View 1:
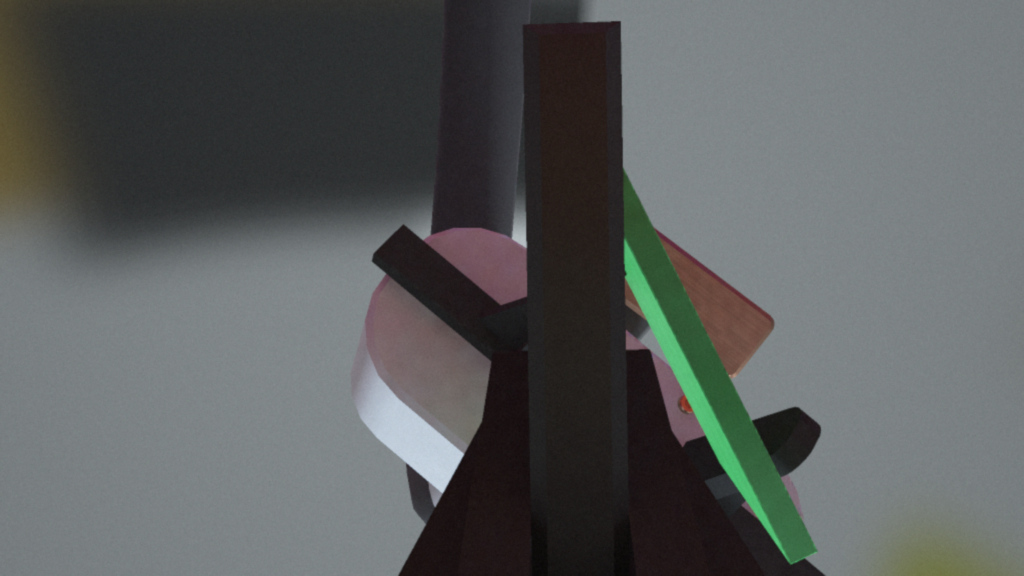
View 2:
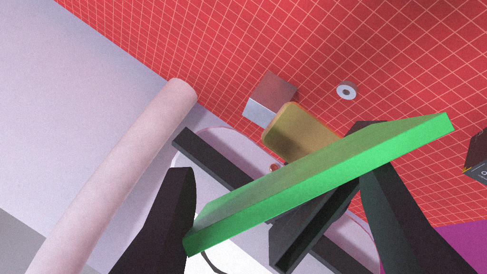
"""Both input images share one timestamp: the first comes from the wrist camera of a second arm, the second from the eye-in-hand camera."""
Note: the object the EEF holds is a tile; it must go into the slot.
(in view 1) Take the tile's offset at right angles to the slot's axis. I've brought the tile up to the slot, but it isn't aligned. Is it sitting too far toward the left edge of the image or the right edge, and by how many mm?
The right edge, 19.2 mm
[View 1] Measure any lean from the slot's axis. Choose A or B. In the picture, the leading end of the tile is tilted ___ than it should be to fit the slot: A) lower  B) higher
A
